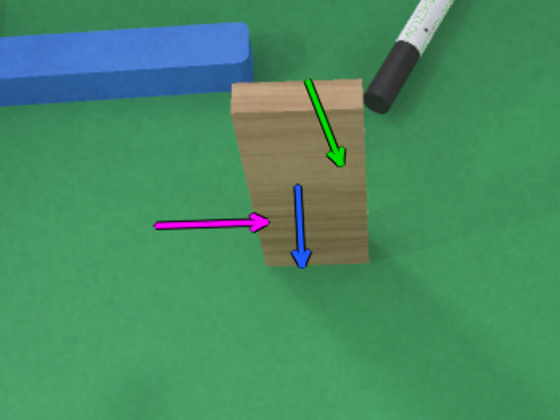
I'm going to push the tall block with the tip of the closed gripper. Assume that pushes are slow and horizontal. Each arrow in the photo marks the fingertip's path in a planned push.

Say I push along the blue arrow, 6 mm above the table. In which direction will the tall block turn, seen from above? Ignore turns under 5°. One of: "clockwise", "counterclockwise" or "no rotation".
counterclockwise
